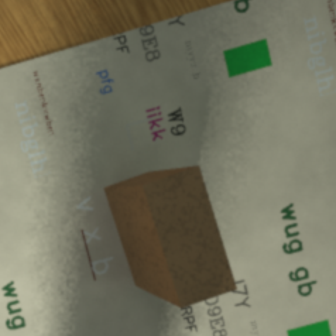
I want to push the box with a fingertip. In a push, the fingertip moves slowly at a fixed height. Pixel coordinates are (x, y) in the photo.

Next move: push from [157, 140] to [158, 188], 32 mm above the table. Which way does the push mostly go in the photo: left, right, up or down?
down

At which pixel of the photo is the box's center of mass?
[163, 233]

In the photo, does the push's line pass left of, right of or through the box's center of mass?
Through it

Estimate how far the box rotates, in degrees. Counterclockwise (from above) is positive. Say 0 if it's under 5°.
0
